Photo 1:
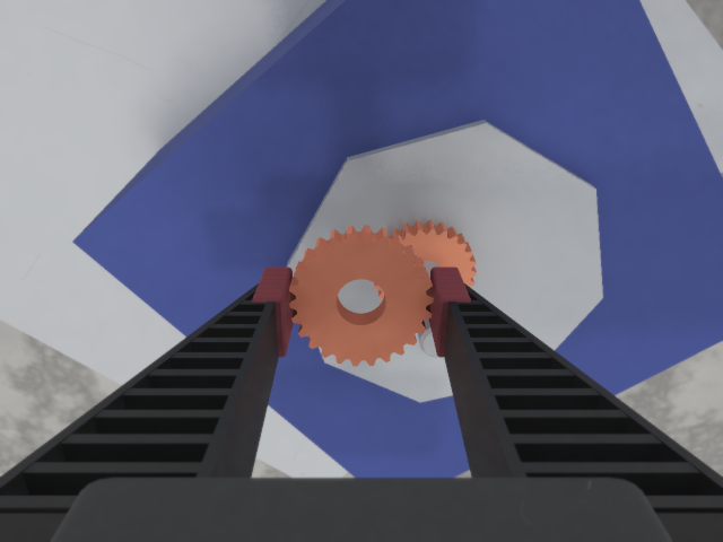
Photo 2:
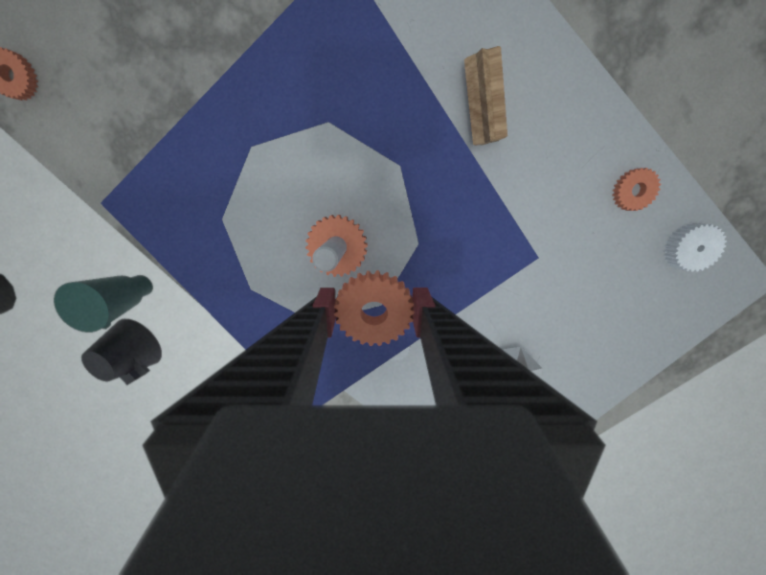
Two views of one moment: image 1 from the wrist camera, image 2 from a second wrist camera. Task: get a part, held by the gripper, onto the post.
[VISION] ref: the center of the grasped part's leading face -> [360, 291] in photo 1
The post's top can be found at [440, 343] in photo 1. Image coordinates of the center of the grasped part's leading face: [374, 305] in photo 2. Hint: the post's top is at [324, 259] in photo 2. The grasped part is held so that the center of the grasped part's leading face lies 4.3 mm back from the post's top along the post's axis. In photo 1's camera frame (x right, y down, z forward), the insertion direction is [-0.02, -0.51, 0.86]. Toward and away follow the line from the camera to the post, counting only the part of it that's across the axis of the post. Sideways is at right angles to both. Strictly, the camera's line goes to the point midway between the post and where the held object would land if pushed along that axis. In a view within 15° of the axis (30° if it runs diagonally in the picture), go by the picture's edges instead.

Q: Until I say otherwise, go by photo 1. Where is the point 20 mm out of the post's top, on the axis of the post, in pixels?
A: [452, 391]

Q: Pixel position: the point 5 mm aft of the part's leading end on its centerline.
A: [361, 298]

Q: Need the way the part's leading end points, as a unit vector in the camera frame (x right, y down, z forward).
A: [-0.01, -0.34, 0.94]

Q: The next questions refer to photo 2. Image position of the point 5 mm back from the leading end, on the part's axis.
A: [374, 310]

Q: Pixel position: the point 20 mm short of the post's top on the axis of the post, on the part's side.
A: [316, 269]

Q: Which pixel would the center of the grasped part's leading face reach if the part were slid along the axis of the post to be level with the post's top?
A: [374, 302]

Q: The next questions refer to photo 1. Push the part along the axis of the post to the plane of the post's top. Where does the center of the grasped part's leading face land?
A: [360, 283]

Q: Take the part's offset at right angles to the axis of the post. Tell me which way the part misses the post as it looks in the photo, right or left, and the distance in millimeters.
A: Left, 19.8 millimeters

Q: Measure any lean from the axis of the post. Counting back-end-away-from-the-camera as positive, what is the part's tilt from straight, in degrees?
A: -11 degrees

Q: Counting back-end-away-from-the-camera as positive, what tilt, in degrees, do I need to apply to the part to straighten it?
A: 11 degrees

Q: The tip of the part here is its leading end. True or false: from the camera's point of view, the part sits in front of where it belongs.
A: True

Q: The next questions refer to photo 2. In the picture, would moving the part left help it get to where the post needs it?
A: Yes

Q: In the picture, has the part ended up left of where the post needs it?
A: No
